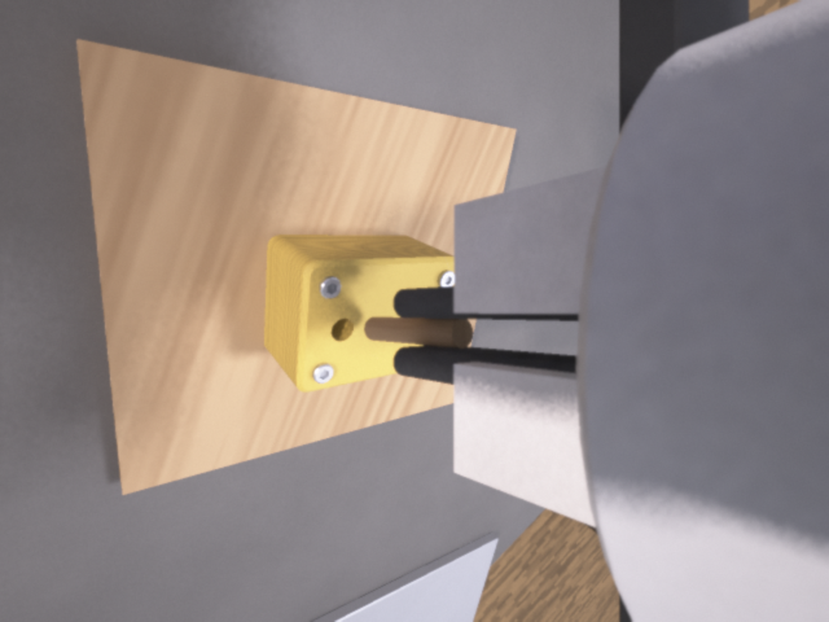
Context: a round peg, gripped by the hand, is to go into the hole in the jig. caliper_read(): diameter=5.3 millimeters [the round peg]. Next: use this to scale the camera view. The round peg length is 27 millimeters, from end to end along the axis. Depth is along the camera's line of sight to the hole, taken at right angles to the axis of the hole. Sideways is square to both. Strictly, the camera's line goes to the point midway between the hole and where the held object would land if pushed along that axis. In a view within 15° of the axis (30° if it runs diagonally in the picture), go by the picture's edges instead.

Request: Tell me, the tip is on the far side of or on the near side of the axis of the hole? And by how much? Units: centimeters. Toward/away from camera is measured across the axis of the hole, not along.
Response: 0.22 cm to the far side
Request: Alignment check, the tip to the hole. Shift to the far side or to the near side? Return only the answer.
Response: Near side
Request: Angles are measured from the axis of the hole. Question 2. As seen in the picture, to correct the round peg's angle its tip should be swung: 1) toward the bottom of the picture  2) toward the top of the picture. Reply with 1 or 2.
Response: 2
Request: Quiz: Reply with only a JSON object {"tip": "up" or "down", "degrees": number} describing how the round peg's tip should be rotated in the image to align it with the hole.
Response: {"tip": "up", "degrees": 19}
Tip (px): [374, 328]
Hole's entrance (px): [342, 329]
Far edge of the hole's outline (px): [350, 336]
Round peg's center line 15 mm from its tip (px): [417, 331]
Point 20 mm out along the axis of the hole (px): [389, 370]
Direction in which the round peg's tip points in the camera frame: [-0.64, 0.00, 0.77]
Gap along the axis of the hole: 0.57 cm
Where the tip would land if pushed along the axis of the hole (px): [361, 318]
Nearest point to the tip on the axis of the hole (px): [354, 340]
